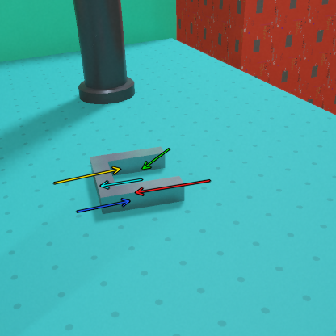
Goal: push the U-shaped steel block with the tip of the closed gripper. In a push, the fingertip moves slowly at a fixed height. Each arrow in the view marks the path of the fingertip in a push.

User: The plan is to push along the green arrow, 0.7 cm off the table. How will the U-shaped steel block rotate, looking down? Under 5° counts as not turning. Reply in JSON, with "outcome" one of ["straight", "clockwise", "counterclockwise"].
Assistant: {"outcome": "straight"}
